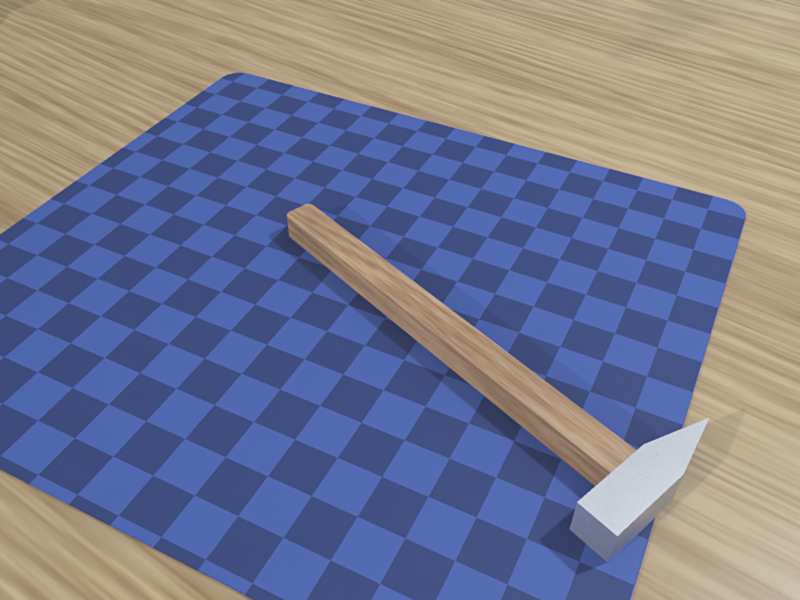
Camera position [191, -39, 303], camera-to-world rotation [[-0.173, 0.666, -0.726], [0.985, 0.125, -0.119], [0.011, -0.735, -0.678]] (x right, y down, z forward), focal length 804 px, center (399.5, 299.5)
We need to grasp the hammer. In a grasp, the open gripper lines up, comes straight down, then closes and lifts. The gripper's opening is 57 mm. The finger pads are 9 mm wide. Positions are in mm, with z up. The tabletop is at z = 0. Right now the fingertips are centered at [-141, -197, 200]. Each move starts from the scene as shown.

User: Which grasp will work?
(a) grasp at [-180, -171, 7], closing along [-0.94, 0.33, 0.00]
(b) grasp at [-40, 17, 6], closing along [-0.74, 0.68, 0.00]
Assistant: (b)
